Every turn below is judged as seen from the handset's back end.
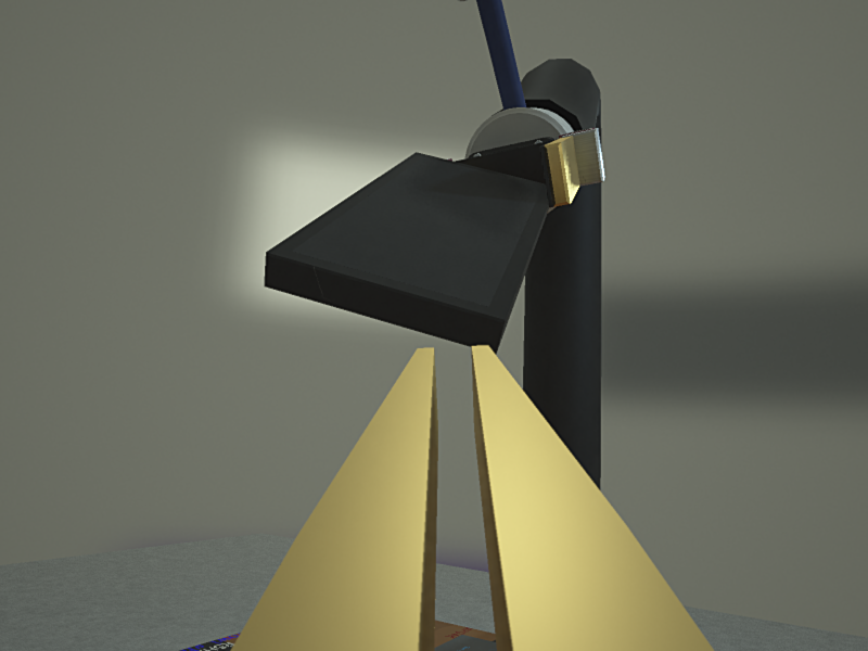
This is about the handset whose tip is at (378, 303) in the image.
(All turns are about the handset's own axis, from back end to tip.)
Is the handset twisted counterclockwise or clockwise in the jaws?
counterclockwise
